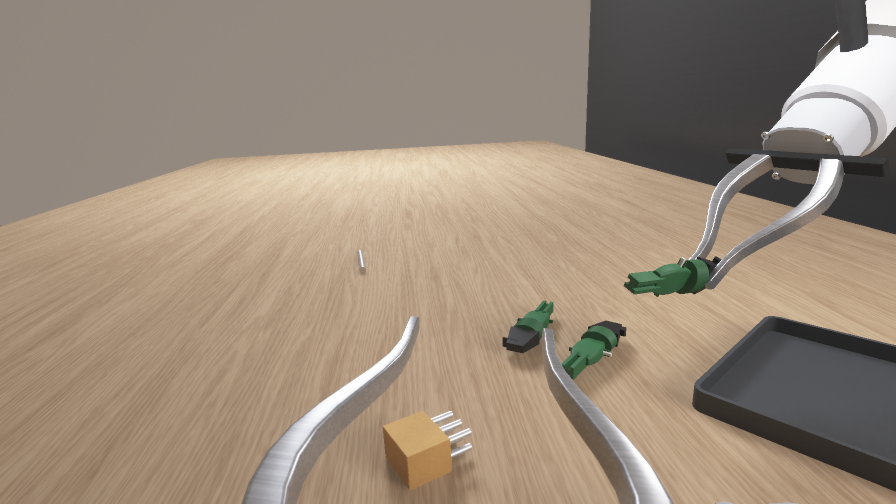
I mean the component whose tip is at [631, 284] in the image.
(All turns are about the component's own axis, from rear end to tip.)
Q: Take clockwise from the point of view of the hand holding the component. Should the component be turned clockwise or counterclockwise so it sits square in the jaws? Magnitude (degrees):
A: Clockwise, 19°
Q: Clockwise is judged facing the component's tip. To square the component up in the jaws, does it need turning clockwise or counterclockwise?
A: Counterclockwise
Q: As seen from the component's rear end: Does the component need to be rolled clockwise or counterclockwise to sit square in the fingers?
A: Clockwise
